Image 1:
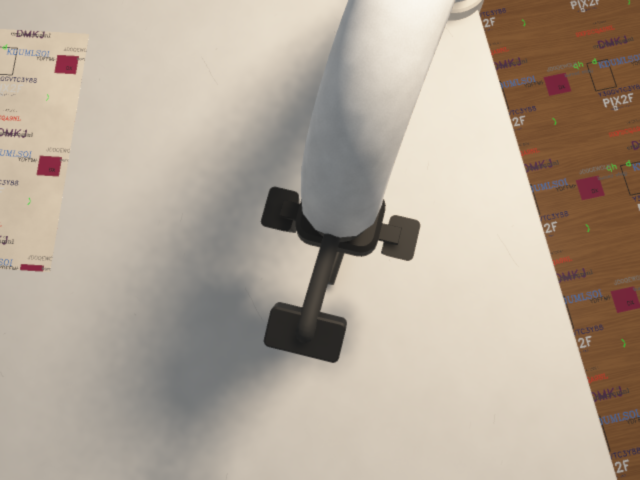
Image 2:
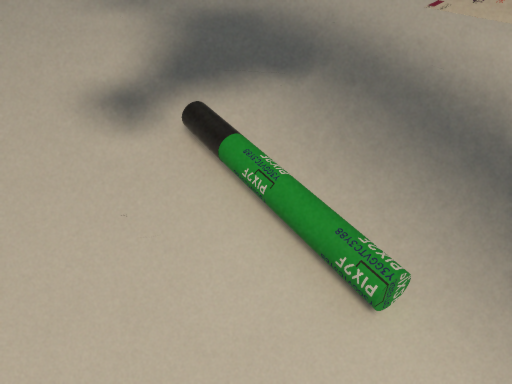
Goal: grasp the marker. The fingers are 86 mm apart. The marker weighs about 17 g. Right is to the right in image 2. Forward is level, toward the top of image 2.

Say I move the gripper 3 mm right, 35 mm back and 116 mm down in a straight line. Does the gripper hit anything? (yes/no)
yes
